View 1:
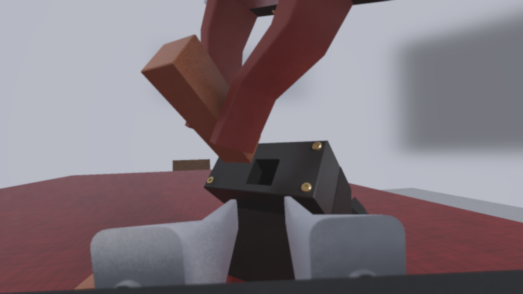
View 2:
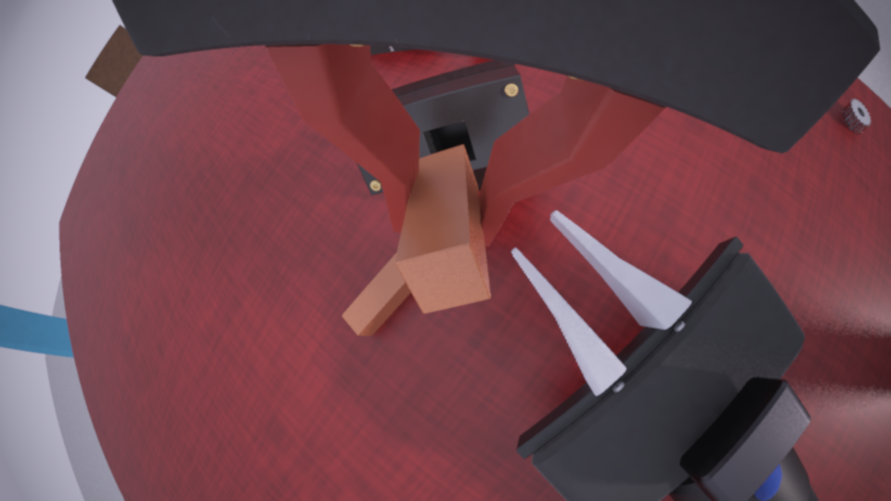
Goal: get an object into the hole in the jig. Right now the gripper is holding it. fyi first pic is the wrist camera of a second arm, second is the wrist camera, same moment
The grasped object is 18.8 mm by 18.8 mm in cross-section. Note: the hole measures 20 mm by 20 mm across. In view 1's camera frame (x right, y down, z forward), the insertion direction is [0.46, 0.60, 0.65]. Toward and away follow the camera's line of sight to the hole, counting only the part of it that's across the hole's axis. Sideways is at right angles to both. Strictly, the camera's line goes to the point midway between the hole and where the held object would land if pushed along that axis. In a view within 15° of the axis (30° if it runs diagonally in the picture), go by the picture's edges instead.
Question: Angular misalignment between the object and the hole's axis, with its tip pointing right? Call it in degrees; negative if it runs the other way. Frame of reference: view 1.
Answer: -2.6

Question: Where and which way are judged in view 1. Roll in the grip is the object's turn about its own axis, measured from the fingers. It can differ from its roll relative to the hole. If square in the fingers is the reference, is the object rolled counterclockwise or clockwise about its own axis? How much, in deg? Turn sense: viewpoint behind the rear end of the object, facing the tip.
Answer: Counterclockwise, 26.6 degrees

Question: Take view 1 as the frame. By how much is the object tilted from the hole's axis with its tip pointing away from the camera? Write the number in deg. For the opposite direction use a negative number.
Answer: 3.2

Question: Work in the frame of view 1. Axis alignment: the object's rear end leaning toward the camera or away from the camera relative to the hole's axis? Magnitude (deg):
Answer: Toward, 3.2 degrees

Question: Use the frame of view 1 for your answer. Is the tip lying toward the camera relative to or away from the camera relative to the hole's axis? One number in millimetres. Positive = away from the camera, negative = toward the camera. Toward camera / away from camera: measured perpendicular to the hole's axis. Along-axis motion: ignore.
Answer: -1.6

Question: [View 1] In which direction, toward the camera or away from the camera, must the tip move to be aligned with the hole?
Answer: Away
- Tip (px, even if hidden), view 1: (242, 149)
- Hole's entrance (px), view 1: (262, 171)
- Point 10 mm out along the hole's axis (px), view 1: (255, 163)
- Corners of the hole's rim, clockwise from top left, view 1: (255, 158), (280, 158), (271, 185), (245, 183)
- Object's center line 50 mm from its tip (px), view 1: (190, 82)
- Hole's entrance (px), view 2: (449, 145)
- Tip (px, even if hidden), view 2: (448, 171)
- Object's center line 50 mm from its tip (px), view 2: (445, 245)
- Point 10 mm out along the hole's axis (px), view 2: (448, 154)
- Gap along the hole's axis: 26.2 mm
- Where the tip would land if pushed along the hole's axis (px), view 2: (452, 147)
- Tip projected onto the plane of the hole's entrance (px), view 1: (263, 173)

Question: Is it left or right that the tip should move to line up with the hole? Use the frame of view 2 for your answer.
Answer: Left

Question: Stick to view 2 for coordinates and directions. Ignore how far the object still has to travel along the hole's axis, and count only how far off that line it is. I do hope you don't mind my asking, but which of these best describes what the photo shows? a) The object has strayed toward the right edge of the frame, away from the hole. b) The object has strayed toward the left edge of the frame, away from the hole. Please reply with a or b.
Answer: a
